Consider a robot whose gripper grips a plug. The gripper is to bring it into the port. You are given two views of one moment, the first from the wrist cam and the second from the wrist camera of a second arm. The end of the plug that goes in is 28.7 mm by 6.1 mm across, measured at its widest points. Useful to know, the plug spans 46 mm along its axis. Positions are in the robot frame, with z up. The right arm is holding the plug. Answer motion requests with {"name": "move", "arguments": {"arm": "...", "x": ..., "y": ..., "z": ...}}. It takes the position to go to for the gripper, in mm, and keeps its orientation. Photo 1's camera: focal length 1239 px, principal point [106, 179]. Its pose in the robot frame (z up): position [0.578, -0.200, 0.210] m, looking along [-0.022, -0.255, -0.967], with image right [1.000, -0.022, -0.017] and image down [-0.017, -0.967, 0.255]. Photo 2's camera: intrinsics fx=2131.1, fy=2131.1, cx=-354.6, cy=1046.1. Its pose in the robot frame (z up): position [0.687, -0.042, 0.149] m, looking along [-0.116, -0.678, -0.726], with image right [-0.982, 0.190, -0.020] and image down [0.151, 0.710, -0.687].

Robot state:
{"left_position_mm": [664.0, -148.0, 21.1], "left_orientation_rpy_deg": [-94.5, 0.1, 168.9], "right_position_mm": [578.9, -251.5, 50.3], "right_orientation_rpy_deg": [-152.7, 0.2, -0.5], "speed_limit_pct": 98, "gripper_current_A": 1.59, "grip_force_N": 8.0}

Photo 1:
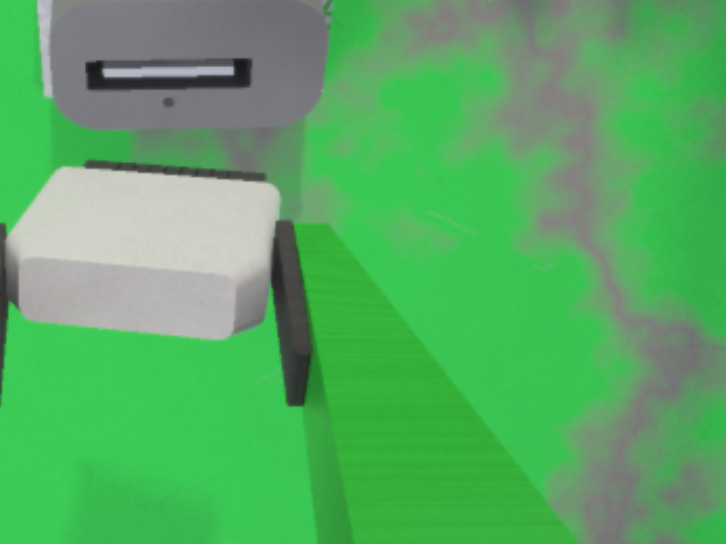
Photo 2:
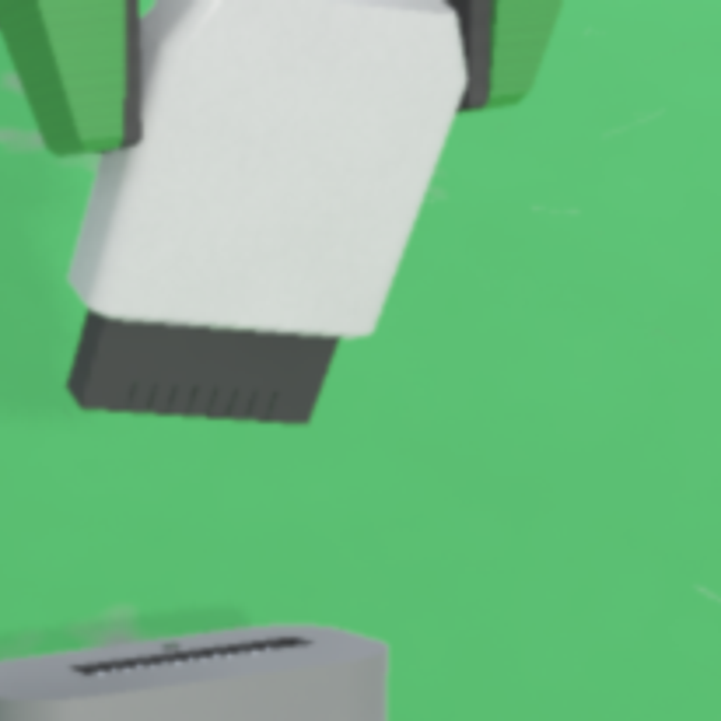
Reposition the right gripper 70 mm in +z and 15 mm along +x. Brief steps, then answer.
Now at [578.9, -251.5, 50.3]
Move by [15.0, 0.0, 70.0]
x: 578.9 + 15.0 = 593.9
y: -251.5 + 0.0 = -251.5
z: 50.3 + 70.0 = 120.3
Answer: {"name": "move", "arguments": {"arm": "right", "x": 593.9, "y": -251.5, "z": 120.3}}
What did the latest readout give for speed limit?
98%
